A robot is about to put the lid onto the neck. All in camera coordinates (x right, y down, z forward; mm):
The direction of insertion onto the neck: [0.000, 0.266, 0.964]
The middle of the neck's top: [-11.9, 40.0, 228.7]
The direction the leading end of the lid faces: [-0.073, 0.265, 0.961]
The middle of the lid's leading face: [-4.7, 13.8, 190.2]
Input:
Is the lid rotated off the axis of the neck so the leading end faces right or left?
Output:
left
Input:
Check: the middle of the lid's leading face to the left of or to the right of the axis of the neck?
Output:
right
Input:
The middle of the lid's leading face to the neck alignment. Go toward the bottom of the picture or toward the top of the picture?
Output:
down
